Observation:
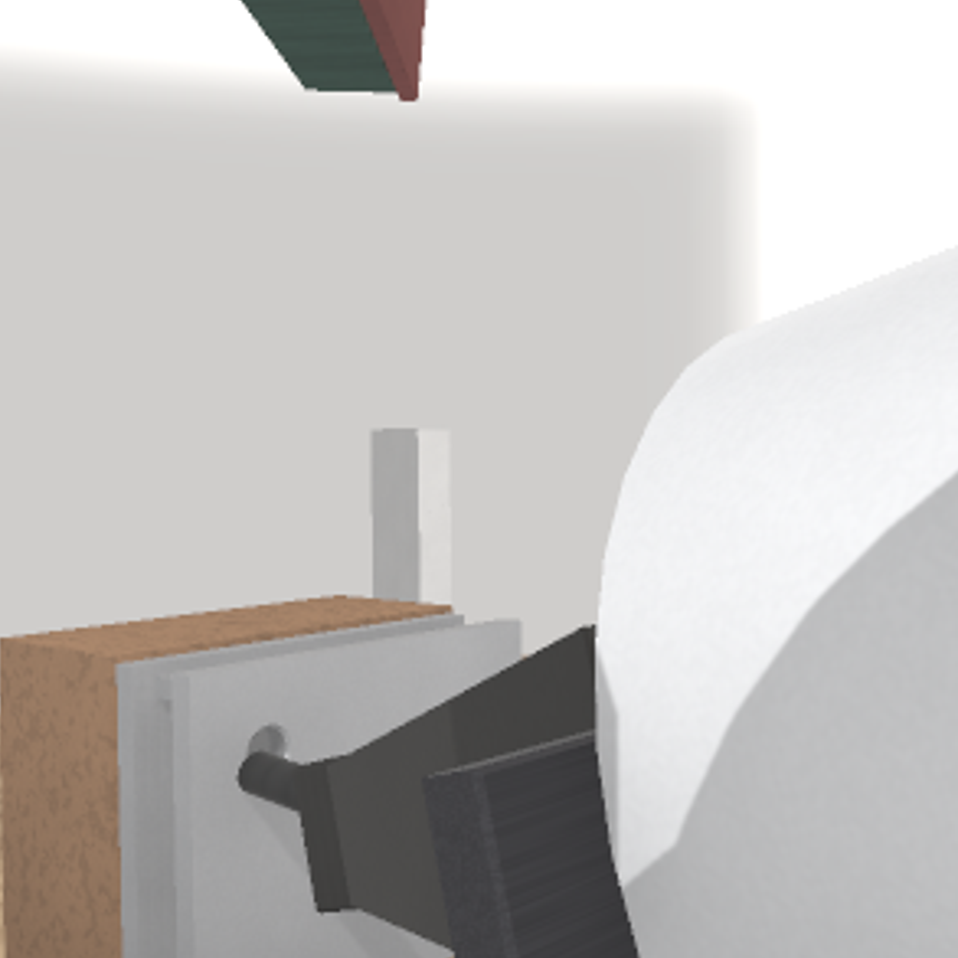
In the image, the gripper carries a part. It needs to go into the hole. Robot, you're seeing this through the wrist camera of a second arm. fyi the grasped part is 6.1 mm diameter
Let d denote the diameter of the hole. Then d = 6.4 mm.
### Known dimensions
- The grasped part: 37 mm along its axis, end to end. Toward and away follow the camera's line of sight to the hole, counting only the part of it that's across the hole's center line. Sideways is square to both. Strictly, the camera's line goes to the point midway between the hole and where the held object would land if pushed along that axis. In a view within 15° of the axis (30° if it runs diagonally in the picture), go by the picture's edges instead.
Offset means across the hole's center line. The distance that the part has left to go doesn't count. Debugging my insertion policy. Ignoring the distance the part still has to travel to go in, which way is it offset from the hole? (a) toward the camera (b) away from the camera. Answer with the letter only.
a

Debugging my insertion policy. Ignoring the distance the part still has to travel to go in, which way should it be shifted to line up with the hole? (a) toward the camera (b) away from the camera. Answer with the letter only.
b

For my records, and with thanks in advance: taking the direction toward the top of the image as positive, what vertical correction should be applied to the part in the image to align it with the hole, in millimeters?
+3 mm

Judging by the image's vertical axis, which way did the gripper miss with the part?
Down

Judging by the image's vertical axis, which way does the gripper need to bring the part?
Up
